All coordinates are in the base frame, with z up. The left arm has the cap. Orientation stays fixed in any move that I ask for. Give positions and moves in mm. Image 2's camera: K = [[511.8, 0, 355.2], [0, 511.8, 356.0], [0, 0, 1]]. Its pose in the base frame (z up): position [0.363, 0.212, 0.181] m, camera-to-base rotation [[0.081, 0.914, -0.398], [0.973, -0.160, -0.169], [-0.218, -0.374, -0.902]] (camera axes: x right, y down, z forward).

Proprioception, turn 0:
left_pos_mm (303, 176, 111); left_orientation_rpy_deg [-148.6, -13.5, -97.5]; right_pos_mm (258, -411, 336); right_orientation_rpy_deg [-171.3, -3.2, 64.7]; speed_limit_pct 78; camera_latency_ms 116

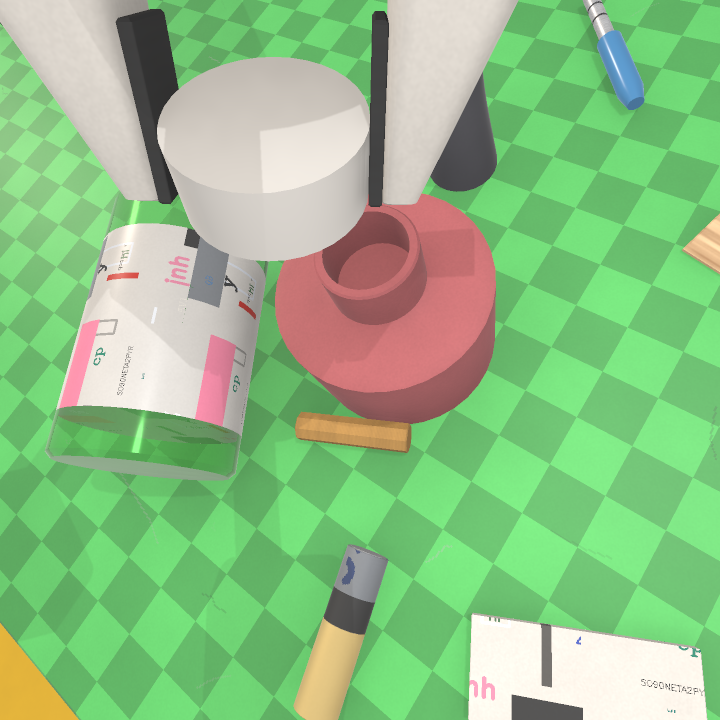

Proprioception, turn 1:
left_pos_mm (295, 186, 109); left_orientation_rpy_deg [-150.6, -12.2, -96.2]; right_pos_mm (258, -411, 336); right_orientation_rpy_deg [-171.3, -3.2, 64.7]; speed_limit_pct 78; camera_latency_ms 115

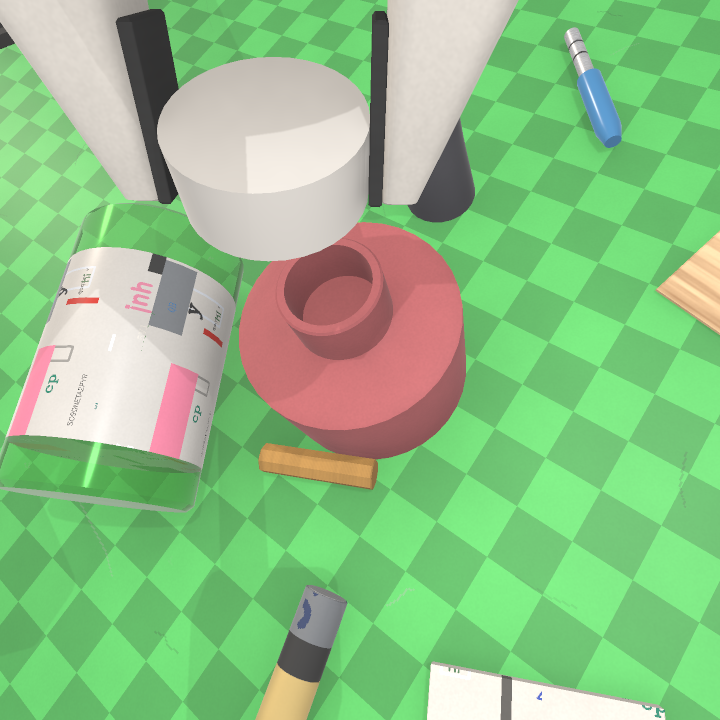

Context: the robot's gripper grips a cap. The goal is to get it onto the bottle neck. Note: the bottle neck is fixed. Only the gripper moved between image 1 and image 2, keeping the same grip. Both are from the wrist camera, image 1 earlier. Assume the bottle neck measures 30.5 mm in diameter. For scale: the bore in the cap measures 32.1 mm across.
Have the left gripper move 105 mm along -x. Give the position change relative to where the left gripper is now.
(-105, 0, 0)
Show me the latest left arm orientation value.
[-150.6, -12.2, -96.2]
